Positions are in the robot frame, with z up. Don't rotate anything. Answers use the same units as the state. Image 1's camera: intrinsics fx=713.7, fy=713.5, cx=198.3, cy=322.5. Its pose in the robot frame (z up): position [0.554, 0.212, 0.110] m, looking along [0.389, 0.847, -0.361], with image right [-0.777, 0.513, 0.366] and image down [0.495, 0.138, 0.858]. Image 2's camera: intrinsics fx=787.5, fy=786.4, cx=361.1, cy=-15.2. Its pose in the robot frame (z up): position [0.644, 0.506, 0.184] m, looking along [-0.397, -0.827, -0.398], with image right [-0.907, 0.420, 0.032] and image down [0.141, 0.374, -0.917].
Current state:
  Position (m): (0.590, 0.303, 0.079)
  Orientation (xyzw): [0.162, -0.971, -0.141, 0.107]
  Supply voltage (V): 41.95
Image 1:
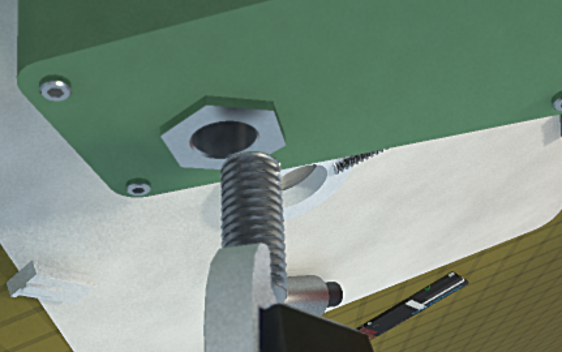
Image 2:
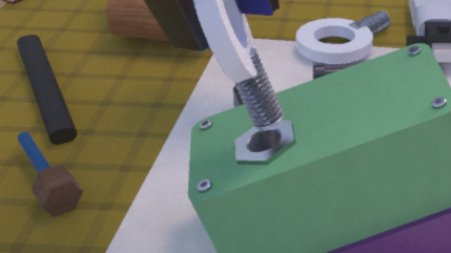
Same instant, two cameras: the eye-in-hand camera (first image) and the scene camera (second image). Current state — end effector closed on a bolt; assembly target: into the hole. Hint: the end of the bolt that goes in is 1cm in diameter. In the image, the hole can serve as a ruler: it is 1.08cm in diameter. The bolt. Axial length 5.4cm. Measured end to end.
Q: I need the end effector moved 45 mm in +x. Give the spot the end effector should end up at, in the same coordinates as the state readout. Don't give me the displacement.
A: (0.635, 0.303, 0.079)

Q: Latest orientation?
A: [0.162, -0.971, -0.141, 0.107]
